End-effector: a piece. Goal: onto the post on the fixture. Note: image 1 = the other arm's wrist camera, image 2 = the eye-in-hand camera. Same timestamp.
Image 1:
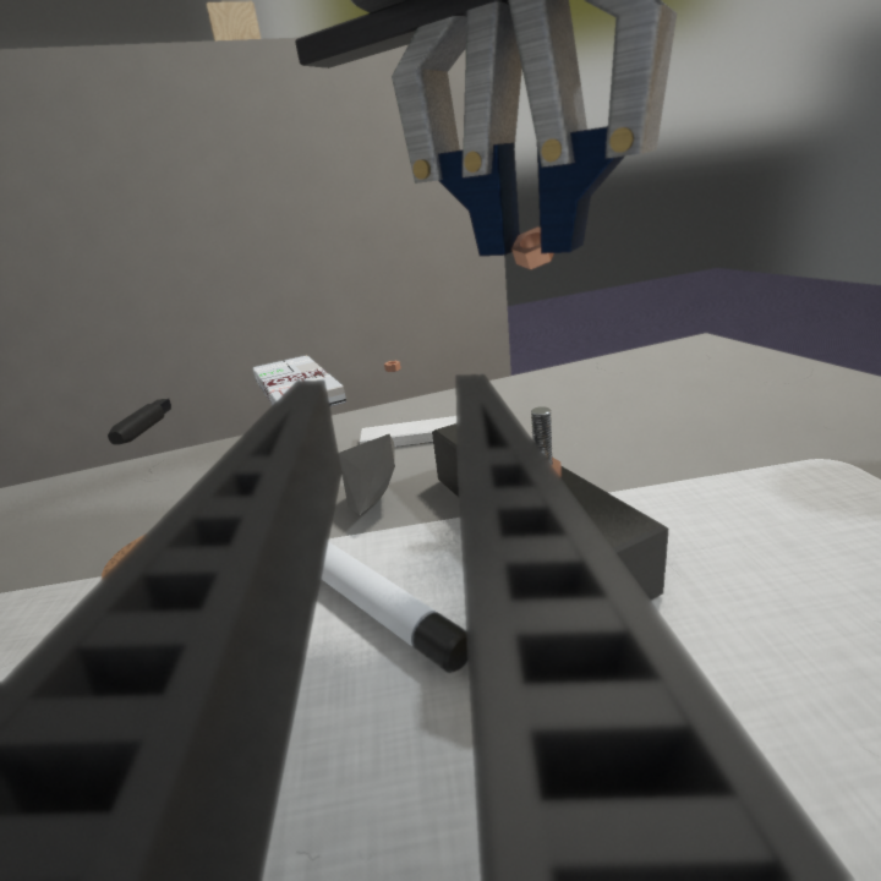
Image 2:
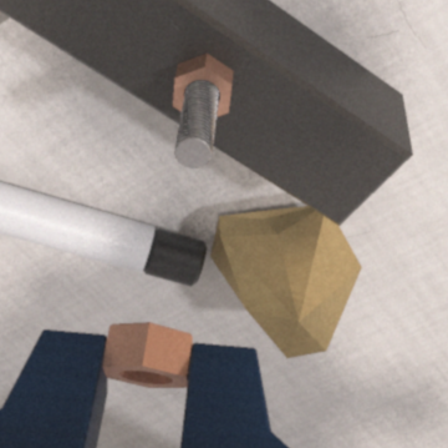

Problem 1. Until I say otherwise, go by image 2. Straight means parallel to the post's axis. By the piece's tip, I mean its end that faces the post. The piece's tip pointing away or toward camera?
toward
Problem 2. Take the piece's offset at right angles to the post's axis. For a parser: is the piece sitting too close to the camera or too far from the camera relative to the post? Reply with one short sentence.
It is too close to the camera.
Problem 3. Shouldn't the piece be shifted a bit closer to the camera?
No
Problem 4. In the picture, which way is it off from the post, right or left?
left
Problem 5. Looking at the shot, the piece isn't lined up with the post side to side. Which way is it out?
Left
